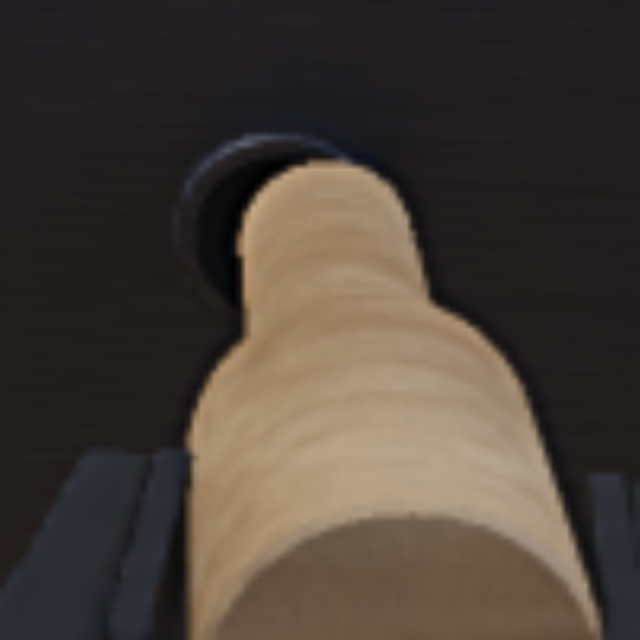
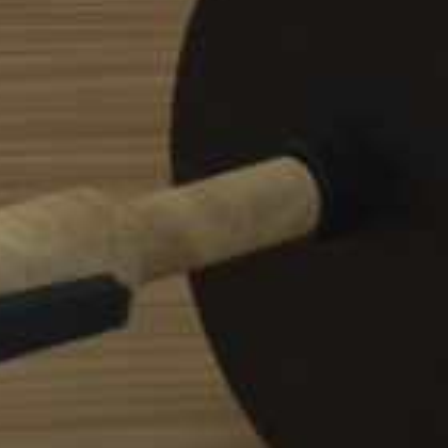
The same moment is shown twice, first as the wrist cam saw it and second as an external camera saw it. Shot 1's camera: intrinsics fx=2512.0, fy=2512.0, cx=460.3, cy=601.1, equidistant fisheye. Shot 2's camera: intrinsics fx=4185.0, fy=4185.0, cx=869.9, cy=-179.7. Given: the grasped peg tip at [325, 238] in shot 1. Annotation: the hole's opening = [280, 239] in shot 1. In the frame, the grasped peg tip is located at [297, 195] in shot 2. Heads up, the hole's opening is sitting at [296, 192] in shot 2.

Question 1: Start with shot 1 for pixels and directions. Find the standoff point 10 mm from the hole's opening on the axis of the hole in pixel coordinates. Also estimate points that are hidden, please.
[271, 281]
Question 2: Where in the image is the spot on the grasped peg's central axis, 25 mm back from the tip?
[345, 356]
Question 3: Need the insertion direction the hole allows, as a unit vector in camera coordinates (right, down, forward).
[0.00, -0.44, 0.90]
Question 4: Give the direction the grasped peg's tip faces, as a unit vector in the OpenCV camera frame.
[-0.10, -0.45, 0.89]
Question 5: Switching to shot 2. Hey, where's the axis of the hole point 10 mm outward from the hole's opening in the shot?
[245, 204]
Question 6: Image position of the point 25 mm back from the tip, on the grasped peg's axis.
[179, 230]
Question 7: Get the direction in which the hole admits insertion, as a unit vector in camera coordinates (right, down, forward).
[0.71, -0.12, 0.69]
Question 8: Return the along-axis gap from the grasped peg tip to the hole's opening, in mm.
2
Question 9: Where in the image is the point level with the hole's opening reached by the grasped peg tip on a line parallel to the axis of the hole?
[309, 192]
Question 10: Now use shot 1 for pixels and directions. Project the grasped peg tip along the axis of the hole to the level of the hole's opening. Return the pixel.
[326, 228]
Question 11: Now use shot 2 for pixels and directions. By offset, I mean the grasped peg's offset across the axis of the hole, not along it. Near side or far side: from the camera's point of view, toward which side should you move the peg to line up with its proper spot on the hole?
Far side
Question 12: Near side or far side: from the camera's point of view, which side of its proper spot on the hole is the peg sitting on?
Near side
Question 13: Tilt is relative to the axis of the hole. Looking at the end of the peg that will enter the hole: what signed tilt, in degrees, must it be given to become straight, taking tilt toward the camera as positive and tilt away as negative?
5°
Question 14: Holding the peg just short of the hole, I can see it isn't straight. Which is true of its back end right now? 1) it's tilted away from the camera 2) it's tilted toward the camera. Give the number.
2
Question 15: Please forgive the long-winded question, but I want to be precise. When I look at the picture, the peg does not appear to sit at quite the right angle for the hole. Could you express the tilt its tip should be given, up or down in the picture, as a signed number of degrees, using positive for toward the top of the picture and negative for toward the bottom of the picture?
-3°
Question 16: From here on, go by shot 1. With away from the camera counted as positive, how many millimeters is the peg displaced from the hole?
-2 mm
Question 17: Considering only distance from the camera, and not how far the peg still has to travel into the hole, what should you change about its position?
Move it farther from the camera
